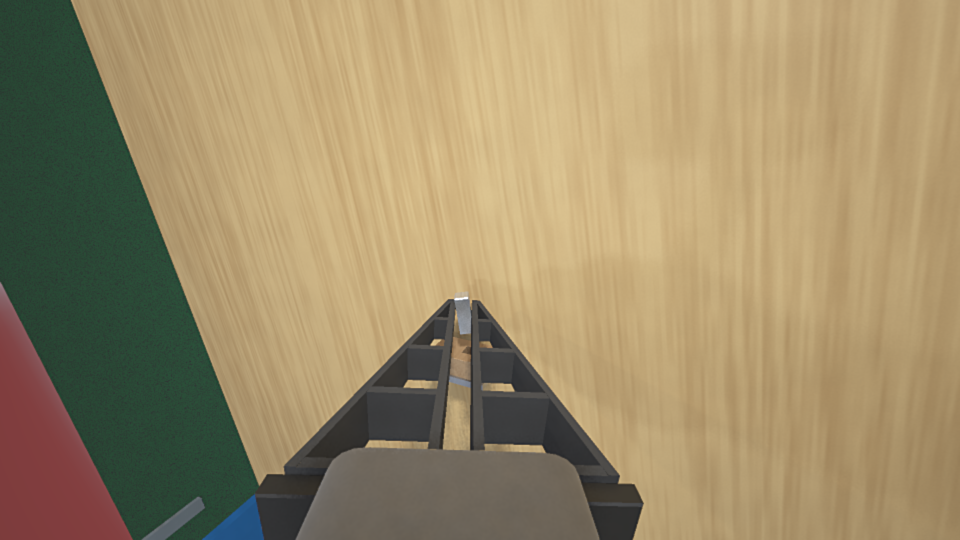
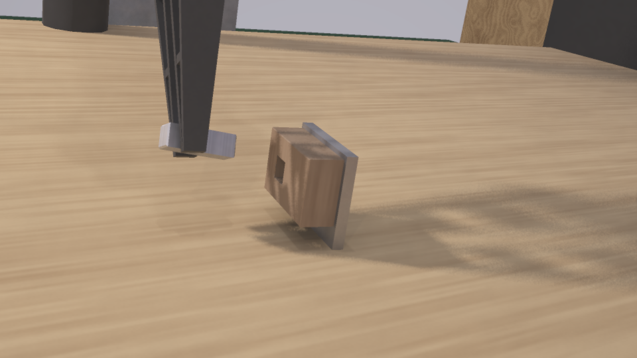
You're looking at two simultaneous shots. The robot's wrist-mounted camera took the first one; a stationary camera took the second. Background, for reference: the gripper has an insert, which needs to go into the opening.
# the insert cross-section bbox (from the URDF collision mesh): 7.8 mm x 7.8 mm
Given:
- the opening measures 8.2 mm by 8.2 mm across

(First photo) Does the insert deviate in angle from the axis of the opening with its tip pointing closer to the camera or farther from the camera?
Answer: Farther

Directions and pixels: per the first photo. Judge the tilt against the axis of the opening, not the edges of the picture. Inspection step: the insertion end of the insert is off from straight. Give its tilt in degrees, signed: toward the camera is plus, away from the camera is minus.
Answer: -7°

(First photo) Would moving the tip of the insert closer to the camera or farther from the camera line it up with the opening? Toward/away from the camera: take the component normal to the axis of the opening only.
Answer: Farther

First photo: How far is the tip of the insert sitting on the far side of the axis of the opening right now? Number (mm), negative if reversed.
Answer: -7

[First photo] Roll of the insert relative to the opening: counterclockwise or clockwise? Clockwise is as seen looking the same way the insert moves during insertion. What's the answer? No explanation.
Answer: Counterclockwise

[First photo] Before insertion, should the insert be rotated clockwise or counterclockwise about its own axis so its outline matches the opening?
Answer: Clockwise

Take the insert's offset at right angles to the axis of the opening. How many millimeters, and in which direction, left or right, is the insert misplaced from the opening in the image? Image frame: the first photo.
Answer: 2 mm, left

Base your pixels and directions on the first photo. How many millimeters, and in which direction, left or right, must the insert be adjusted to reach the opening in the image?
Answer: 2 mm, right

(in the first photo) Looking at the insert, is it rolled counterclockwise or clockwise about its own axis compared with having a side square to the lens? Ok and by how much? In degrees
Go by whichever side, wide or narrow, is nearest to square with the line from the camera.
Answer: Can't tell exactly from this view: probably between 20 degrees clockwise and 15 degrees counterclockwise. A closer look or another angle would help.

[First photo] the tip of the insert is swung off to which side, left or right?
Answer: right

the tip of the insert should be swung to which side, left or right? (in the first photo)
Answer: left
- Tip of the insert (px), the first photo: (467, 330)
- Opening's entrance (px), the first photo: (470, 350)
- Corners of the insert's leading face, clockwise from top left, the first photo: (461, 327), (472, 326), (472, 333), (461, 334)
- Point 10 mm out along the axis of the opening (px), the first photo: (470, 336)
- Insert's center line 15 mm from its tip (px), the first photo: (463, 308)
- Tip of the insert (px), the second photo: (231, 147)
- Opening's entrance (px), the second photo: (279, 170)
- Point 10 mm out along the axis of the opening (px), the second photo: (252, 169)
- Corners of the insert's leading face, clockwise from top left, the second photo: (228, 139), (236, 136), (234, 156), (226, 158)
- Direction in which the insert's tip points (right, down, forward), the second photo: [0.85, 0.14, 0.51]
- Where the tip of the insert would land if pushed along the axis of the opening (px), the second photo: (280, 148)
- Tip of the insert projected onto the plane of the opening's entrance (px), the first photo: (467, 357)
